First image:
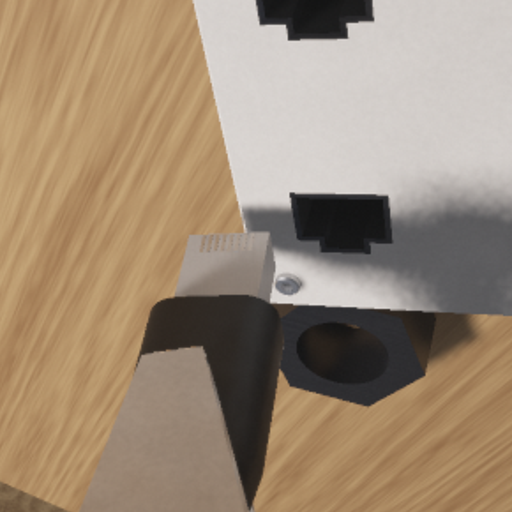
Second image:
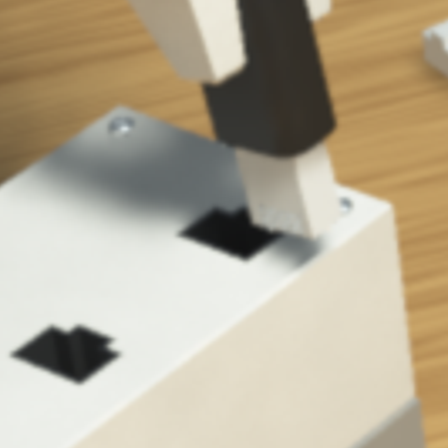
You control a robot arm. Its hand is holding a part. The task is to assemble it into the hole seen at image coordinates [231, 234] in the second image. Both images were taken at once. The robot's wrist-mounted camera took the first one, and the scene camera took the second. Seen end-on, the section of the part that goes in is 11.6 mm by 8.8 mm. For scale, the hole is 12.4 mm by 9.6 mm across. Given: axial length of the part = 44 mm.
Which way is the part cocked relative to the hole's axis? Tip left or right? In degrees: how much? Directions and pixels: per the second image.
6 deg right
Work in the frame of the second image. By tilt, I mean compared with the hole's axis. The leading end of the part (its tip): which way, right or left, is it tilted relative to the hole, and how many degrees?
Right, 6°
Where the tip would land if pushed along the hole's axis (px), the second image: [304, 263]
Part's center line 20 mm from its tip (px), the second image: [268, 102]
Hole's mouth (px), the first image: [341, 218]
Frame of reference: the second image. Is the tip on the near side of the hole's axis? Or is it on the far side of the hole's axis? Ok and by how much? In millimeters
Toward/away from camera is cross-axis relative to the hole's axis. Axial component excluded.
10.3 mm to the near side
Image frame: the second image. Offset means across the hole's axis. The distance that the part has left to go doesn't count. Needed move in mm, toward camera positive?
-10.3 mm
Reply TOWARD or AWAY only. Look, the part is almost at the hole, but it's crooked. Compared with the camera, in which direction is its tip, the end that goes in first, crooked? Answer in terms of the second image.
TOWARD
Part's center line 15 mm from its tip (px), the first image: [217, 325]
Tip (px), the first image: [233, 249]
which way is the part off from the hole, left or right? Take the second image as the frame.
right
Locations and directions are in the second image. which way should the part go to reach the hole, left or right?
left
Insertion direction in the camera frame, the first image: [0.26, -0.80, 0.54]
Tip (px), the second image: [298, 221]
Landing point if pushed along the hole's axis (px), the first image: [245, 214]
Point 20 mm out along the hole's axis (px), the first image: [313, 321]
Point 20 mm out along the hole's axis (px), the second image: [214, 120]
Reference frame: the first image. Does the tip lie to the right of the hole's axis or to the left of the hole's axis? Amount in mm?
13.5 mm left
